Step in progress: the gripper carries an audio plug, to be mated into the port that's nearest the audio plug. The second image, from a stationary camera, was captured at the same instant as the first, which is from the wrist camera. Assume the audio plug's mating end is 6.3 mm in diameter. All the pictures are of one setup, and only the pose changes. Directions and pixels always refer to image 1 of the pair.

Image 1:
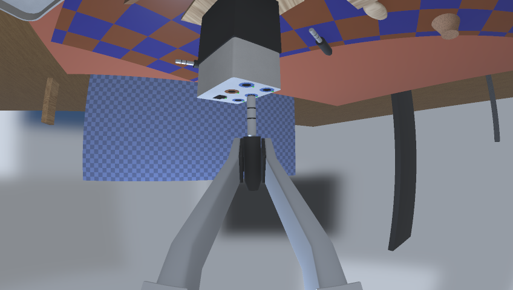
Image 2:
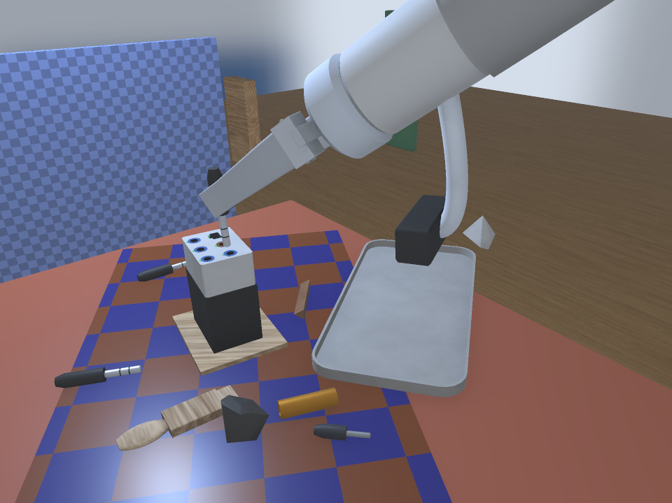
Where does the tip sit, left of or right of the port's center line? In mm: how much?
right, 3.4 mm
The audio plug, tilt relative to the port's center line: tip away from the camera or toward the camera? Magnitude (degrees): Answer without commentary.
toward, 3 degrees

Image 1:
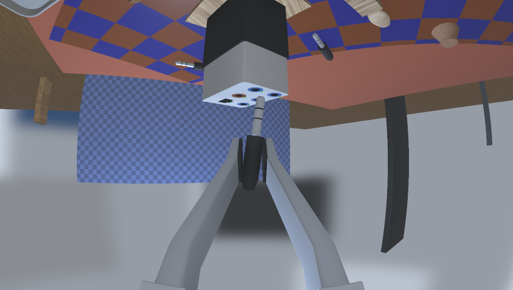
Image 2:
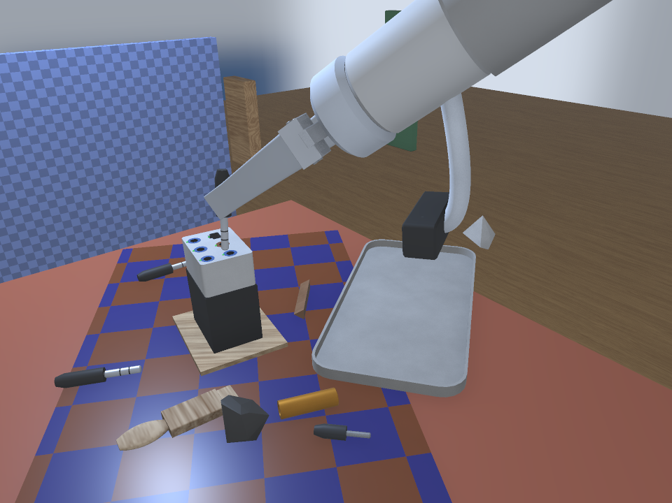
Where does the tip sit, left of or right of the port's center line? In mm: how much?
right, 4.1 mm
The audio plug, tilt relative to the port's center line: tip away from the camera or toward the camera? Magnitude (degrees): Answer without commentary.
away, 1 degree

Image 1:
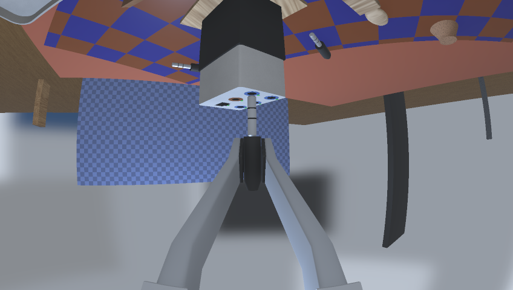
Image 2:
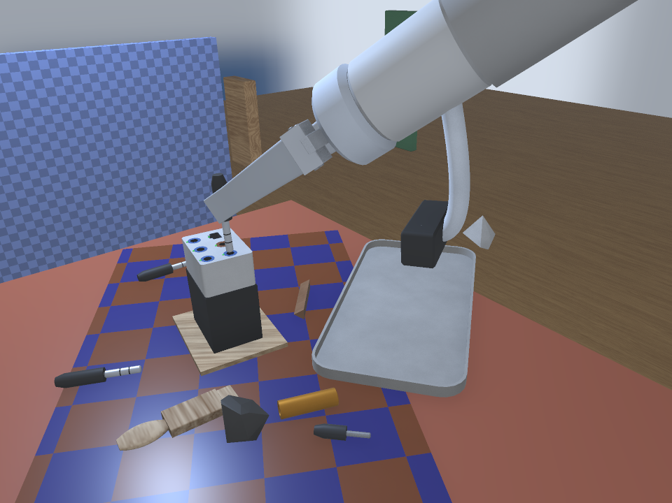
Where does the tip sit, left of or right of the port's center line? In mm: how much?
left, 0.1 mm
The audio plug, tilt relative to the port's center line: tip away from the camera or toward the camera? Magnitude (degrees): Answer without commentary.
toward, 3 degrees

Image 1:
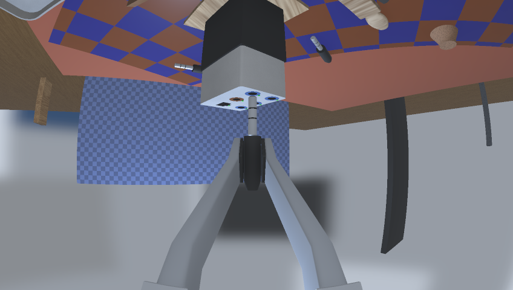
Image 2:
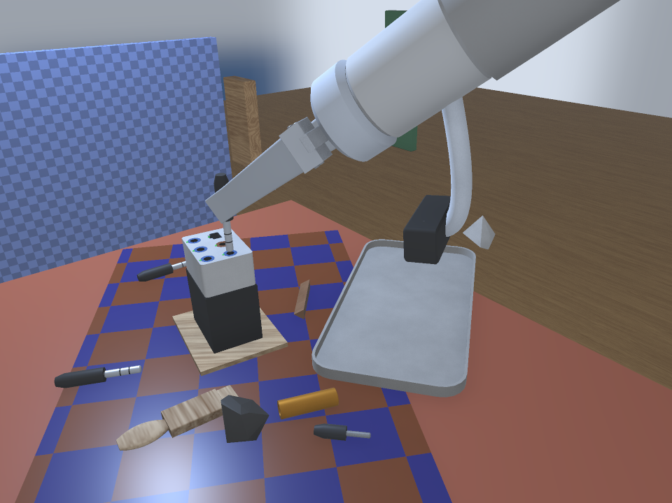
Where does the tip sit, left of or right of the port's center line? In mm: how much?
0.0 mm
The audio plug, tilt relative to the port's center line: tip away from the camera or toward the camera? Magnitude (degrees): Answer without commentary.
0 degrees

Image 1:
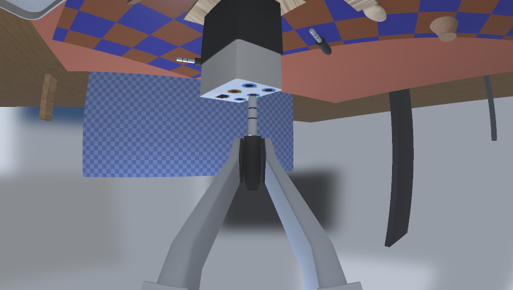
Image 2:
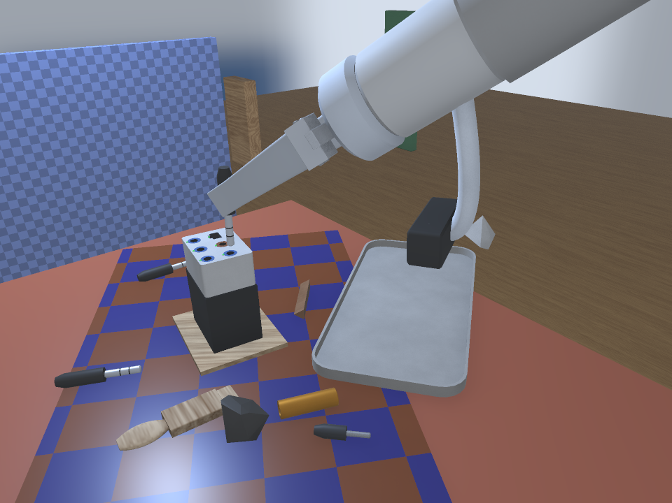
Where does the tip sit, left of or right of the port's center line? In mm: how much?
right, 2.6 mm
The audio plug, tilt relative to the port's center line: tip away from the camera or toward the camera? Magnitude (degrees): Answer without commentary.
away, 2 degrees

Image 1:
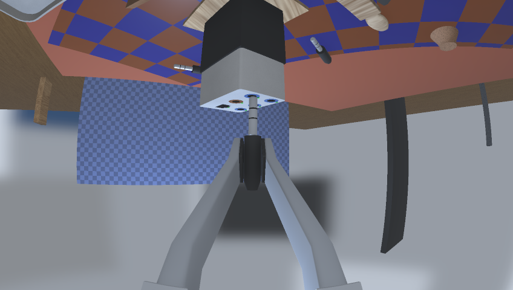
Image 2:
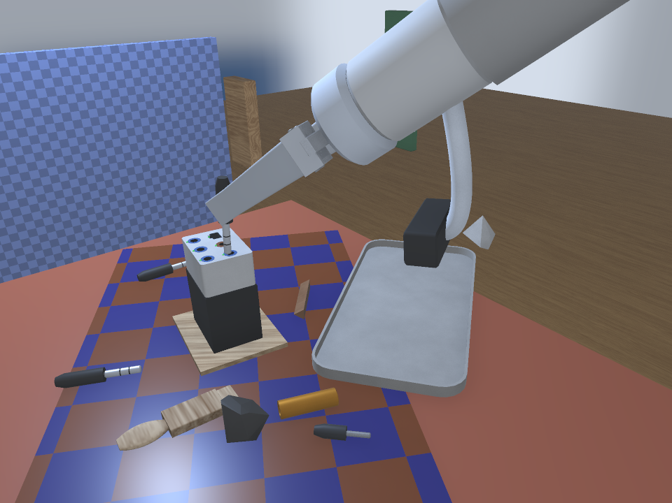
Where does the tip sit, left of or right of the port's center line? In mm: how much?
right, 1.0 mm
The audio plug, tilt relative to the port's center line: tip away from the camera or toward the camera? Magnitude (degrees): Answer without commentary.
away, 3 degrees
